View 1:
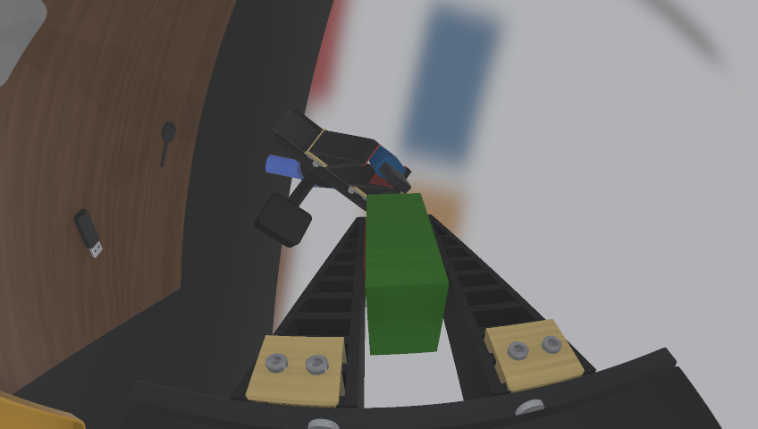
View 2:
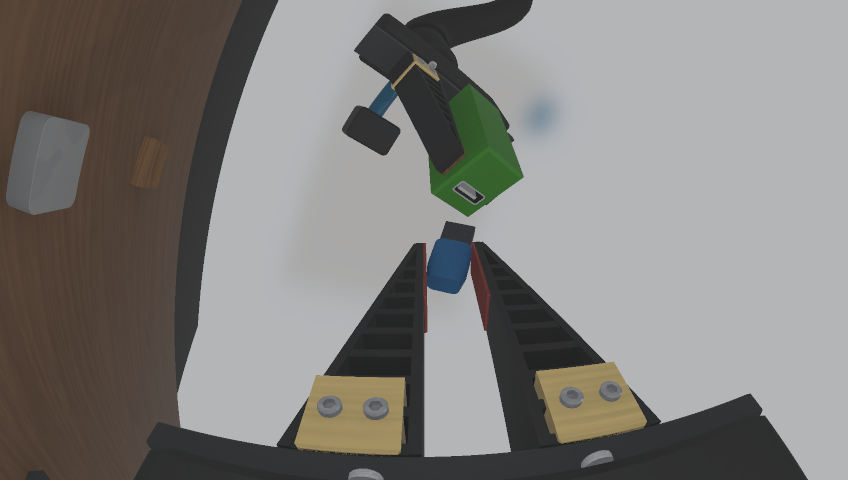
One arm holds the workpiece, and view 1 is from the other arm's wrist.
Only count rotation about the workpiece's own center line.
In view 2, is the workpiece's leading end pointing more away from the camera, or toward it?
away
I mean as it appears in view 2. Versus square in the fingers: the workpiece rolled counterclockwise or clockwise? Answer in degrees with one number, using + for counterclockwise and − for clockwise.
-1
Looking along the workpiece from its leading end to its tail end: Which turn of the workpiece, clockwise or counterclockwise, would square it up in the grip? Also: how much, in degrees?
clockwise, 1°
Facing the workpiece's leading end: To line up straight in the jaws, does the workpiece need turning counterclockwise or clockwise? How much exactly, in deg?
clockwise, 1°
